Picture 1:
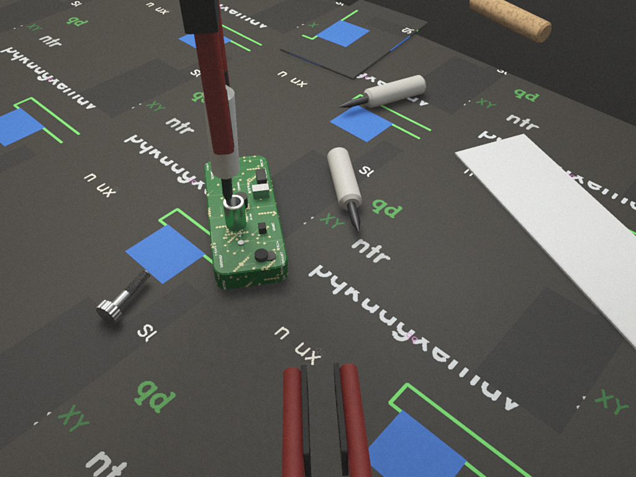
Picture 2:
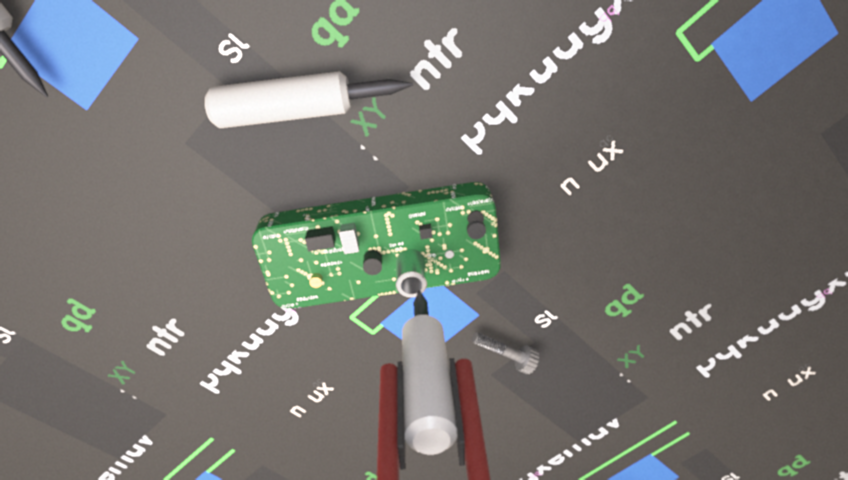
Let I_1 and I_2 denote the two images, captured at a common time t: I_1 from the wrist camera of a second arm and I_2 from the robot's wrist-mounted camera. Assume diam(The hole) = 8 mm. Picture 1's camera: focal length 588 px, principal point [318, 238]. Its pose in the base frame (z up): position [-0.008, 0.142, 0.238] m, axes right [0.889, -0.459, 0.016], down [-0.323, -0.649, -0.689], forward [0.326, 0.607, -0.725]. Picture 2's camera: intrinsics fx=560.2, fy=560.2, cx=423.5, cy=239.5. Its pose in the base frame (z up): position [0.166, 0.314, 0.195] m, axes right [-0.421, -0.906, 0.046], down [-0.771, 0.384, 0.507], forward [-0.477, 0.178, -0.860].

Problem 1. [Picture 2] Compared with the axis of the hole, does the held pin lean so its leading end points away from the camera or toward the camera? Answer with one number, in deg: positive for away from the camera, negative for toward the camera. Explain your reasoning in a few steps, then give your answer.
If it were straight, the held pin would be seen about 36° from end-on
It's seen about 34° from end-on
Its rear end leans 36 - 34 = 2° toward the camera, so its leading end points away from the camera
Final answer: +2
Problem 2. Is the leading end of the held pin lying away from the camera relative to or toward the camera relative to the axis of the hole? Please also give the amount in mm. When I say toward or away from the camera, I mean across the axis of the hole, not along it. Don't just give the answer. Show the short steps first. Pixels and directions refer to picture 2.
Picture 2: leading end at [419, 290], hole at [411, 285]
Picture 1: leading end at [228, 205], hole at [233, 201]
Let g be the gap along the axis, d the offset away from picture 2's camera, and s the offset to the right in picture 2
s ≈ 2.8 mm
In picture 2 it looks 2.0 mm out along the axis: 0.58 g + 0.82 d - 0.01 s = 2.0
In picture 1 it looks -2.6 mm across the axis (right is positive): -1.0 d - 0.1 s = -2.6
Solving: g = 0.2 mm, d = 2.3 mm
Final answer: away, 2.3 mm
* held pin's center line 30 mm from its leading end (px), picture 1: [224, 159]
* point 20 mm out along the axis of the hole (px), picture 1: [230, 171]
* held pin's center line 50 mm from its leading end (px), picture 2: [427, 389]
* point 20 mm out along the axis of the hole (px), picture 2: [413, 320]
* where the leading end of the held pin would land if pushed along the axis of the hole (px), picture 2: [419, 290]
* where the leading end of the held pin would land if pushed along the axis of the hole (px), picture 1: [228, 205]
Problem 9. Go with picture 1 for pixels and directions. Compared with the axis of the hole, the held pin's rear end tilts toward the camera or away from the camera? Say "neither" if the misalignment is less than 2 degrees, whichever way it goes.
neither
